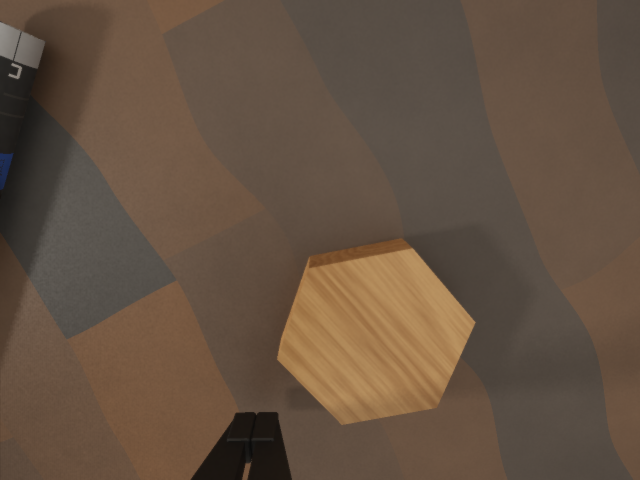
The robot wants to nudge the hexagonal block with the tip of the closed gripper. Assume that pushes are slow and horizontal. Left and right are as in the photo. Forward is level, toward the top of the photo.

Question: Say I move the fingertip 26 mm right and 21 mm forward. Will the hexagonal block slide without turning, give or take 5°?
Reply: Yes
